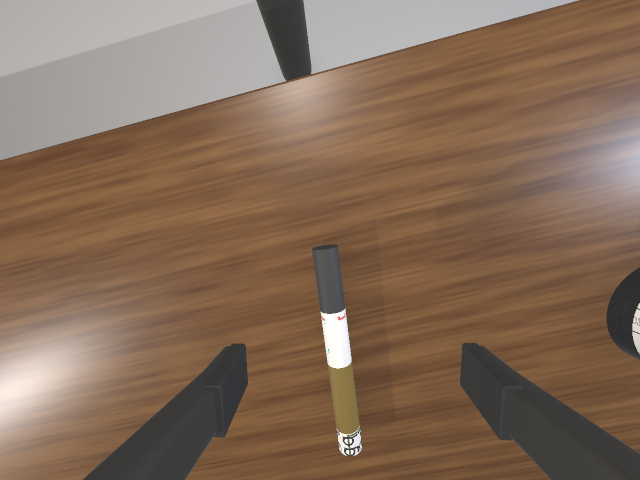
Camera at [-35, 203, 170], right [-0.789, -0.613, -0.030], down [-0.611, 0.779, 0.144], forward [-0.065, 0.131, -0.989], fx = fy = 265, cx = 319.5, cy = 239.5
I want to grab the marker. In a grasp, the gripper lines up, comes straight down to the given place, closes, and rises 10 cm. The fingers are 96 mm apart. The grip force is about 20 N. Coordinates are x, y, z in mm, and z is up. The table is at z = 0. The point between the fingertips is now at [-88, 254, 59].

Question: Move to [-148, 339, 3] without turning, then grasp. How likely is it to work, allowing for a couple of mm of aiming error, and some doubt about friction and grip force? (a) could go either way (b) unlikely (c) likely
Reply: a

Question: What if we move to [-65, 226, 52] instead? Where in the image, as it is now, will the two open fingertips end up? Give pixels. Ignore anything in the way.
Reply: [244, 283] and [454, 281]

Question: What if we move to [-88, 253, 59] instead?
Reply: [248, 362] and [462, 362]

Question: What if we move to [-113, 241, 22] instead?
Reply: [312, 335] and [476, 334]

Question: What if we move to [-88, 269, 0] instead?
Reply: [259, 328] and [401, 328]
